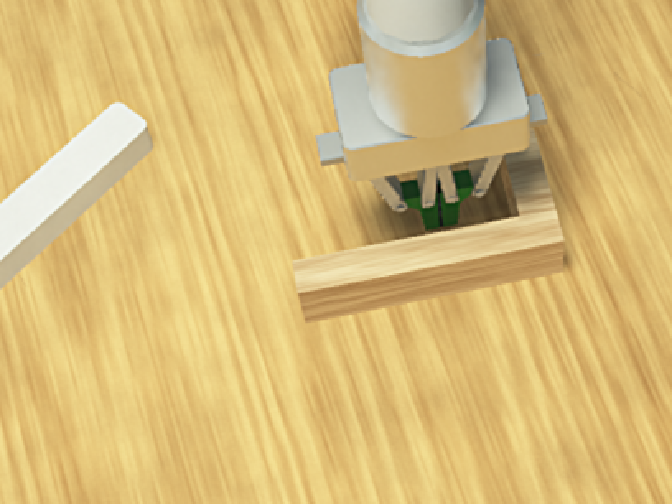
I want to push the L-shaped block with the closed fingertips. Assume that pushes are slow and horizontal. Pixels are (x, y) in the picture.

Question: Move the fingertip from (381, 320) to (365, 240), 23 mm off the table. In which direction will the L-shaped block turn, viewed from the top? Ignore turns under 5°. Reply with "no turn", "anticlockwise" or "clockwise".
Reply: clockwise
